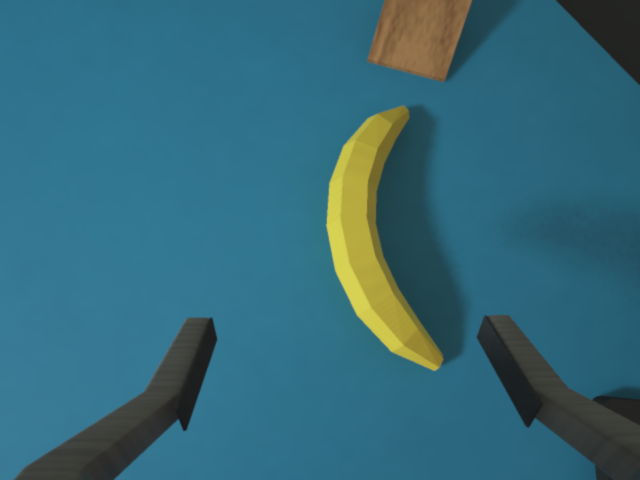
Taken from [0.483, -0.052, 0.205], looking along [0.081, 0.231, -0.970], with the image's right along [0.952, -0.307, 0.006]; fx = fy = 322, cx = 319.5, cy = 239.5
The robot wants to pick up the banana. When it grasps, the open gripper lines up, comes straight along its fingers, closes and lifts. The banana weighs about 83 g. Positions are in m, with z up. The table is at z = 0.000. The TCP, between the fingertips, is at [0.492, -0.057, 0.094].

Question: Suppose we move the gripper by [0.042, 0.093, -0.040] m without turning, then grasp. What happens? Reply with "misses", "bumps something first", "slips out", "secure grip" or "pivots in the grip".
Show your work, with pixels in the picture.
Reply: Open fingertips: [274, 127] and [441, 126]
Their height above the table: 0.054 m
Way in: clear.
Between the pads: nothing. They close 0.034 m to the side of it.
Answer: misses
